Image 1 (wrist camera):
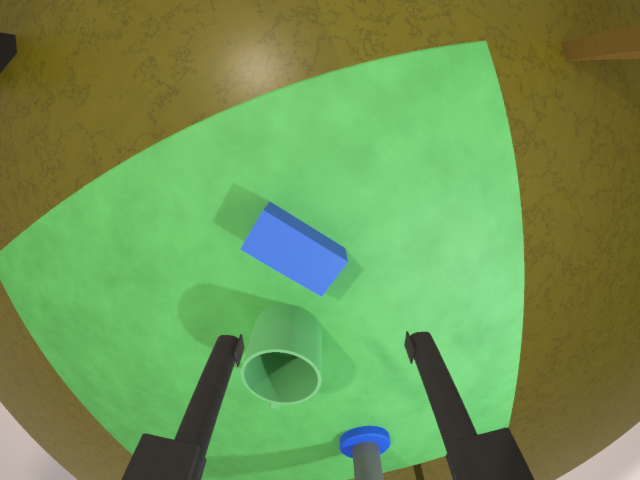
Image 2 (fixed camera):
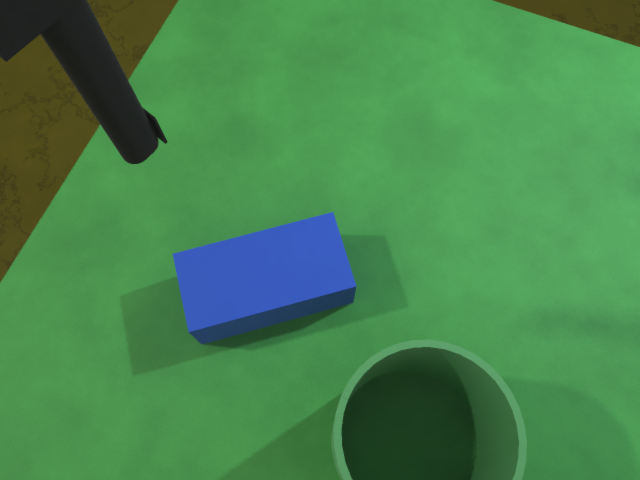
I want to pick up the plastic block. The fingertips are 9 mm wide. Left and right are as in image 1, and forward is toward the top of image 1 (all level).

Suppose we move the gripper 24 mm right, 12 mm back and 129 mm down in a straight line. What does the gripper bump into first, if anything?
Nothing
